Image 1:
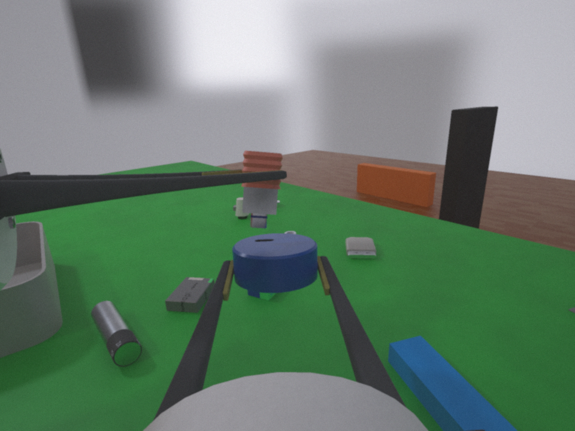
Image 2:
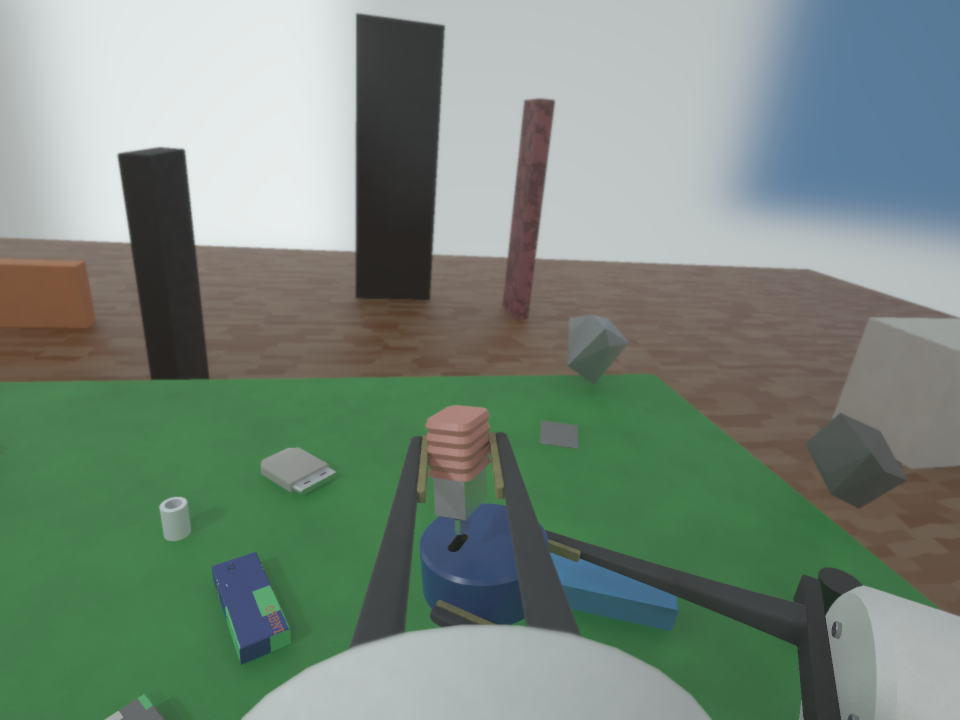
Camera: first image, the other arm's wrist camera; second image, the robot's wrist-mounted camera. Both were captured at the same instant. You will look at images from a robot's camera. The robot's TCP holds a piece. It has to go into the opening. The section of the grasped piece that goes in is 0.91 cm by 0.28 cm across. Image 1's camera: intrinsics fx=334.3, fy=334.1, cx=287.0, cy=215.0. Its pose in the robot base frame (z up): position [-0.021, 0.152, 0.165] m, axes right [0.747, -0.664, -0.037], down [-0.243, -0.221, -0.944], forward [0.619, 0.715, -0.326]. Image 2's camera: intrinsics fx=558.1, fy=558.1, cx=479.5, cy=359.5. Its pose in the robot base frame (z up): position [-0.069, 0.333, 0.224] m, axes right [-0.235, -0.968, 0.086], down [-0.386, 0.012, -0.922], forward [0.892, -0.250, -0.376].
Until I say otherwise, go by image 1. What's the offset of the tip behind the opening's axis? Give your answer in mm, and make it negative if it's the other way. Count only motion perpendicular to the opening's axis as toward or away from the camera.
-3.6

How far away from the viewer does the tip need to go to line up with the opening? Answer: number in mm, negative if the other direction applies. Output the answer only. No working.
3.6

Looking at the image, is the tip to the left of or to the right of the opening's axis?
left

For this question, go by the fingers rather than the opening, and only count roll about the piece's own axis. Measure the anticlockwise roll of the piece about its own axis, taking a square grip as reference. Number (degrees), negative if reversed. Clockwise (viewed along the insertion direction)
-26.0

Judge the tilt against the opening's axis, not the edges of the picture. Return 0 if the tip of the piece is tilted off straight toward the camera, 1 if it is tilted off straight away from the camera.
0

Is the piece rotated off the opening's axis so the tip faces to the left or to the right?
left

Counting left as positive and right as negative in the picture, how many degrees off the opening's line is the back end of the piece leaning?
-6.7°
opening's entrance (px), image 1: (264, 240)
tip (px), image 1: (258, 227)
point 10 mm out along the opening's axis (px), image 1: (263, 223)
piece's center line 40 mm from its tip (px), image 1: (263, 153)
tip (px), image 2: (463, 528)
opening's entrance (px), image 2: (458, 542)
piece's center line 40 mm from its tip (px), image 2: (458, 415)
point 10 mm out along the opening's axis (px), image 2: (456, 518)
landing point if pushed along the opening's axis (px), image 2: (464, 549)
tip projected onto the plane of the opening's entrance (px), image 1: (259, 242)
